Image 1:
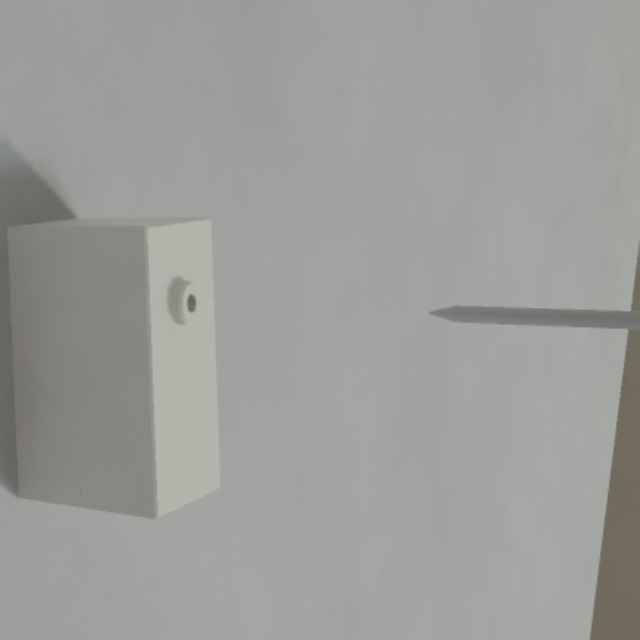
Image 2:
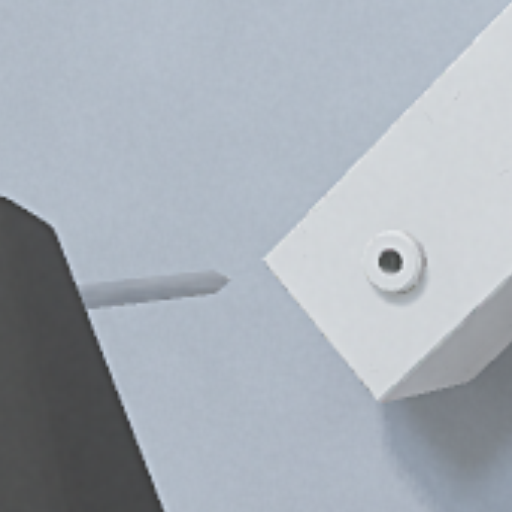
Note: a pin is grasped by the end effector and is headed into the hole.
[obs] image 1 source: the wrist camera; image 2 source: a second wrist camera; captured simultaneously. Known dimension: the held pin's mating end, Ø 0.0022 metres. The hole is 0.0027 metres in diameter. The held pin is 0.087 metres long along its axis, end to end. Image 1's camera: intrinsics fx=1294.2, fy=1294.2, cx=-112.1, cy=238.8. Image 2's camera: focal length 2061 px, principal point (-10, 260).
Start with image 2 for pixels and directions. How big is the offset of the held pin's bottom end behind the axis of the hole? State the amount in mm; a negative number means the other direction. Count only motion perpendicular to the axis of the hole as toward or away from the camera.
0

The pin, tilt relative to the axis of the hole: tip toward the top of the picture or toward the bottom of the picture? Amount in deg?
0.0 degrees

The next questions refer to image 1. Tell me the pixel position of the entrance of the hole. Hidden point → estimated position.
(192, 303)

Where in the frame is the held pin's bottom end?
(429, 313)

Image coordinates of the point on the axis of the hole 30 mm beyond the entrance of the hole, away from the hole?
(400, 310)

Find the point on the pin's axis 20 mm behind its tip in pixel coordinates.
(602, 319)

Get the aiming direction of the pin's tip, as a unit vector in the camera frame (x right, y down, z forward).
[-0.76, 0.00, 0.65]

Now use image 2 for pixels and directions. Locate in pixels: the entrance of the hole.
(389, 262)

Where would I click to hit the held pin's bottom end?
(229, 279)

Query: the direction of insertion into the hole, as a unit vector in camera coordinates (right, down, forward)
[0.59, -0.05, 0.81]

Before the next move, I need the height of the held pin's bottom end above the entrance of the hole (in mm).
34 mm

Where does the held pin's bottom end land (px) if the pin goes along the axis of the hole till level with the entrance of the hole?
(390, 260)

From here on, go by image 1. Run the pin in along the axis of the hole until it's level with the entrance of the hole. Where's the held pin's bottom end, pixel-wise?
(192, 304)
